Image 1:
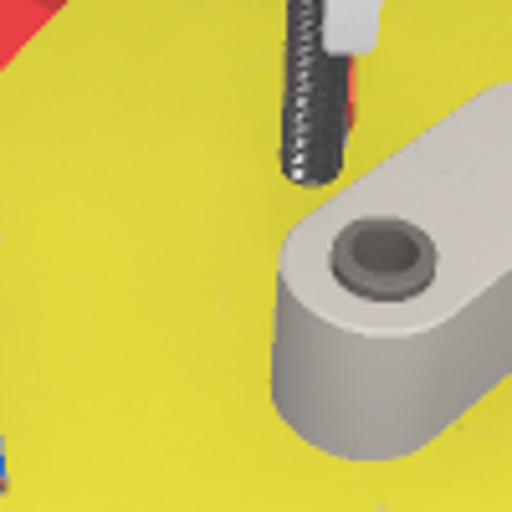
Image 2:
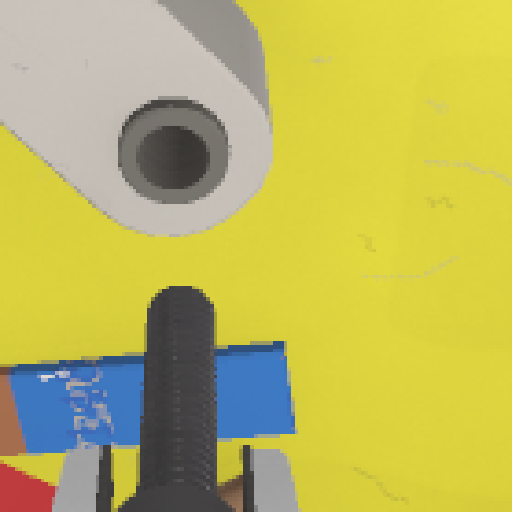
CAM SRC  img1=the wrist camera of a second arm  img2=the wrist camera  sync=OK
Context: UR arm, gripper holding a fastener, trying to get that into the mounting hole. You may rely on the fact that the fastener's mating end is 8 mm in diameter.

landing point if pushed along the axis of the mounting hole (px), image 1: [302, 257]
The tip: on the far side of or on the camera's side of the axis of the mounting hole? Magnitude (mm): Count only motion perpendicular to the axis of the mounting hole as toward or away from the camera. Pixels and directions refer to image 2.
11 mm to the far side
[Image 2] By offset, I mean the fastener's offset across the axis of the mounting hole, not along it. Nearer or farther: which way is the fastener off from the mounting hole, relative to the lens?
Farther
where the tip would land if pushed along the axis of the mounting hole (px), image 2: [183, 233]
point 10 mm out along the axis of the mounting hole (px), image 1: [391, 194]
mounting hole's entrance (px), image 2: [173, 158]
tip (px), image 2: [181, 311]
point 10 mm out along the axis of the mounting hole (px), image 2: [170, 201]
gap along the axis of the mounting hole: 16 mm
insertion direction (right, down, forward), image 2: [0.06, -0.41, 0.91]
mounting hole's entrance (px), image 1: [384, 250]
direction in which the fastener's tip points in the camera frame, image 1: [-0.05, 0.71, 0.70]
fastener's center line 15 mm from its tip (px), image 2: [179, 403]
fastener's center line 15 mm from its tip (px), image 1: [316, 74]
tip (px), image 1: [310, 167]
